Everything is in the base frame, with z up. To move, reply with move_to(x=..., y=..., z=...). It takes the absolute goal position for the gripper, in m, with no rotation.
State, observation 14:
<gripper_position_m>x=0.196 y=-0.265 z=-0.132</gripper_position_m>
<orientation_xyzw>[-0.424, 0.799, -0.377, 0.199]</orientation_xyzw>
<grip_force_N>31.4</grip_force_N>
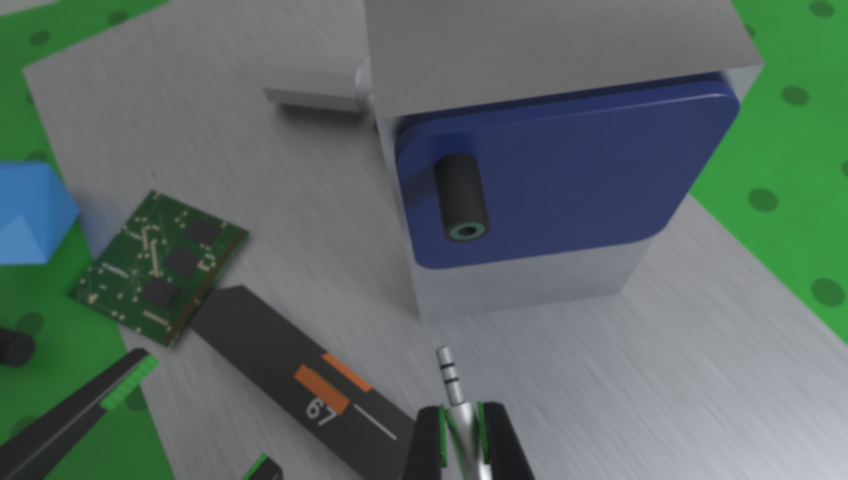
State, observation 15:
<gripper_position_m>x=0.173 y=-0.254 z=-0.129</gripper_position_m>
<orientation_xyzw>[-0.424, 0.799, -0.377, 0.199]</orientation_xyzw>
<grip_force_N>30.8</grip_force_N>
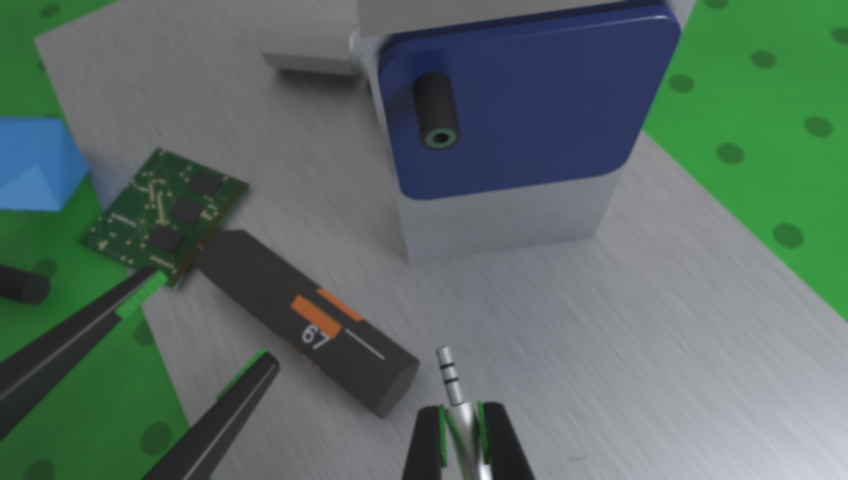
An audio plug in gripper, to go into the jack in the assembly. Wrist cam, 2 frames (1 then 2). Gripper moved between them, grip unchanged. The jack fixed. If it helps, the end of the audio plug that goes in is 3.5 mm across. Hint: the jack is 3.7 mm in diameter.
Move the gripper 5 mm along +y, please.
move_to(x=0.173, y=-0.249, z=-0.129)
